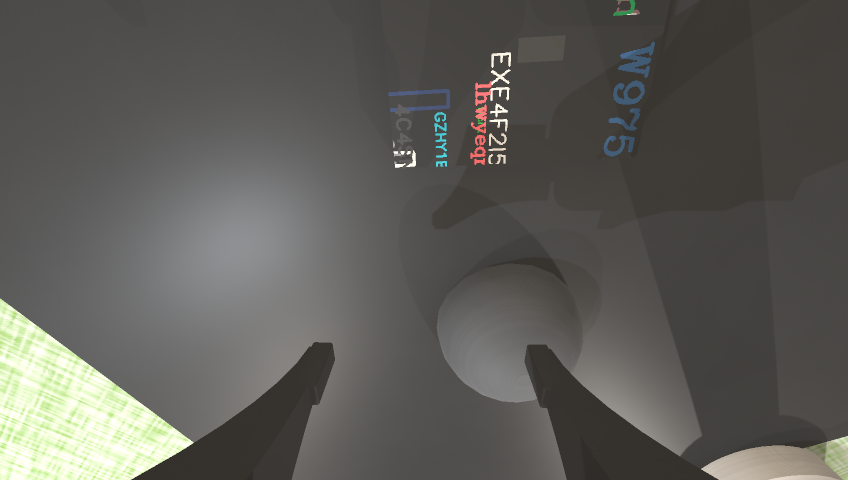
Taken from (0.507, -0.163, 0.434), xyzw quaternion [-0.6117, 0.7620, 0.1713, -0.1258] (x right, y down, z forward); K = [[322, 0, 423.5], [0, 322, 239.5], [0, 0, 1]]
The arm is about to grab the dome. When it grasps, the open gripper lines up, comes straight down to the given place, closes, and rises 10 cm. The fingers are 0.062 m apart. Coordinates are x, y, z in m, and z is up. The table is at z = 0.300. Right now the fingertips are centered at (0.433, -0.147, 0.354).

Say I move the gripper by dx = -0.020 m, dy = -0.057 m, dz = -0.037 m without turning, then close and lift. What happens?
A finger hits the dome on the way in.

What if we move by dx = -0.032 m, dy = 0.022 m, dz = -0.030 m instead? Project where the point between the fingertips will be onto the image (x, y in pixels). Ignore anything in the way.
(397, 364)
